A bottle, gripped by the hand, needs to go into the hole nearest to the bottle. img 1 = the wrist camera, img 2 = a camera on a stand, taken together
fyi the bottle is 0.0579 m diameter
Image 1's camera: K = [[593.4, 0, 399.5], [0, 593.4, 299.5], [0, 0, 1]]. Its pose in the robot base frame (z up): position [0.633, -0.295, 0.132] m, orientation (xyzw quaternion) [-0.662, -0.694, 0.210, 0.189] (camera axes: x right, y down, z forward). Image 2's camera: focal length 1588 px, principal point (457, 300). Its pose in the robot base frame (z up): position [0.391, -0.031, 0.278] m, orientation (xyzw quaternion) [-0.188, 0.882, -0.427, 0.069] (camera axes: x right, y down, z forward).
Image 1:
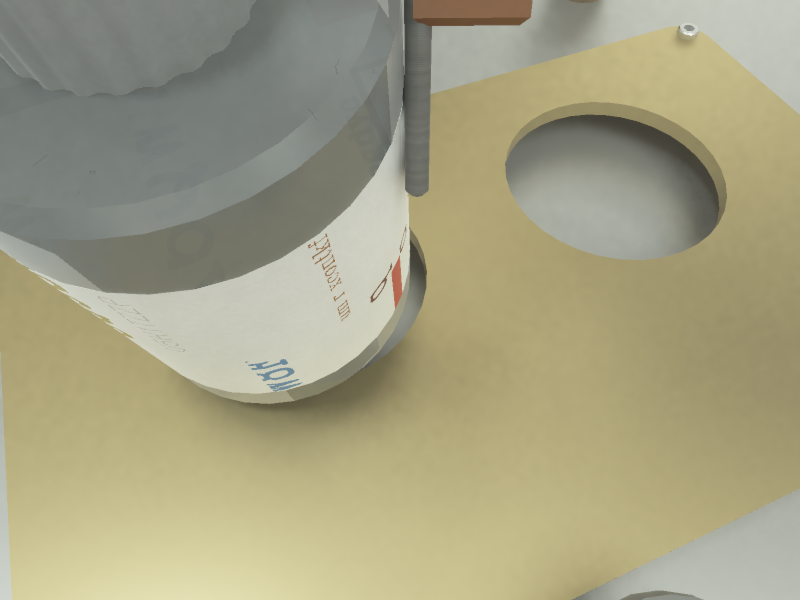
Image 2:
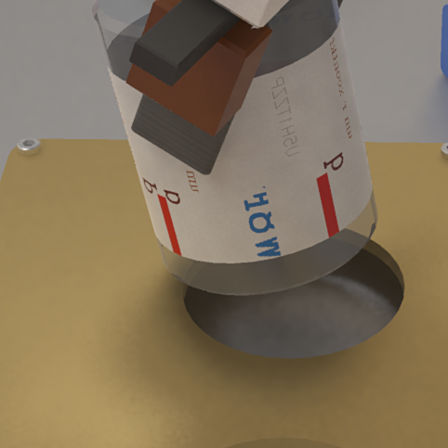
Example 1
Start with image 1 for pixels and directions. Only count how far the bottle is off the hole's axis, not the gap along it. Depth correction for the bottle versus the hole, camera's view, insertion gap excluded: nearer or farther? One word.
farther
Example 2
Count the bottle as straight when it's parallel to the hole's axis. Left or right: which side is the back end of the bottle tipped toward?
Left
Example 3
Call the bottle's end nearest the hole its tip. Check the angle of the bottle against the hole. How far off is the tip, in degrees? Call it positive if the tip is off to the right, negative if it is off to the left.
+4°
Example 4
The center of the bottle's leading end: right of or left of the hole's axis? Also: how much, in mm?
6.0 mm left
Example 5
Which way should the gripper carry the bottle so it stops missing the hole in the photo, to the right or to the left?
It should carry it to the right.
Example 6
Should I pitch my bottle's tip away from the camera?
No.
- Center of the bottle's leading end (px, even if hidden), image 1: (279, 275)
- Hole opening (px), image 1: (306, 275)
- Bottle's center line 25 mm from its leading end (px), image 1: (249, 218)
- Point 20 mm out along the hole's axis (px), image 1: (292, 221)
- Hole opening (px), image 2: (294, 286)
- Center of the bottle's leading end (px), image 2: (271, 237)
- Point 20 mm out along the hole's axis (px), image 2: (292, 225)
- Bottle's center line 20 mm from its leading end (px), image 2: (255, 172)
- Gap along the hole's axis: 11.3 mm
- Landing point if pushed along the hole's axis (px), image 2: (272, 271)
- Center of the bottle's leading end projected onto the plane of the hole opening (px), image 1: (288, 303)
